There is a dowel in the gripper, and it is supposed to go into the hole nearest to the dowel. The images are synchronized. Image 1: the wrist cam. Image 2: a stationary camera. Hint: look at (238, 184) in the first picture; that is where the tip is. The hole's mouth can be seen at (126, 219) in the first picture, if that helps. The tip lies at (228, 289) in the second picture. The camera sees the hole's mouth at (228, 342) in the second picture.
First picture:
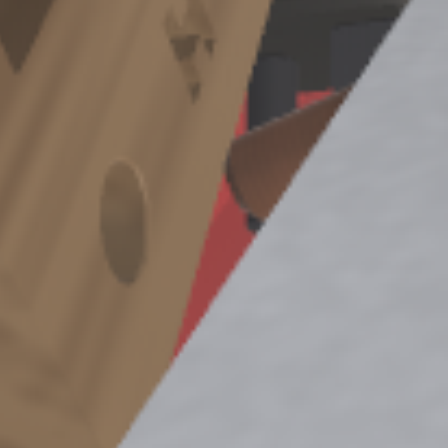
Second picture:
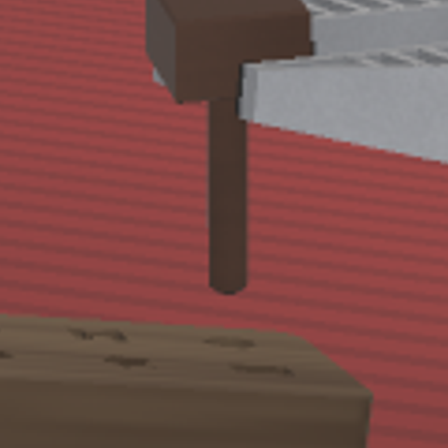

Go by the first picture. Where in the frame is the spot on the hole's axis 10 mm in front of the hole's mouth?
(295, 199)
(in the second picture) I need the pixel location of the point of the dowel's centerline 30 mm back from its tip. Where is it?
(227, 61)
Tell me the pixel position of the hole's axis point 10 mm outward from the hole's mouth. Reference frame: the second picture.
(238, 261)
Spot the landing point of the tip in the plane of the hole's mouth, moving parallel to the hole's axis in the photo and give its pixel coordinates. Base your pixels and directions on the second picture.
(222, 342)
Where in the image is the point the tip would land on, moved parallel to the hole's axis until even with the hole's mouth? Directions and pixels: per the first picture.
(127, 197)
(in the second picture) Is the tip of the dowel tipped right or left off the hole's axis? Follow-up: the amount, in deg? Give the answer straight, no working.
right, 6°
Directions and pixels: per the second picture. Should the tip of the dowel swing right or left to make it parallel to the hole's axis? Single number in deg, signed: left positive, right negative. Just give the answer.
6
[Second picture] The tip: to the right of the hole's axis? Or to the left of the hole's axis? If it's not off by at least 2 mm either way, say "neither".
neither
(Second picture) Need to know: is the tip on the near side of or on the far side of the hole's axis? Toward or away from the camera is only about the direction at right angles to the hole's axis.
near side
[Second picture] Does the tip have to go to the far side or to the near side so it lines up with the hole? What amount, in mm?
far side, 1 mm
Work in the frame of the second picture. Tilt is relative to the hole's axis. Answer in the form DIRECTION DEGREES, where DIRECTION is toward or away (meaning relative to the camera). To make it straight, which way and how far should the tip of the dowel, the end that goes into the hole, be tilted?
toward 14
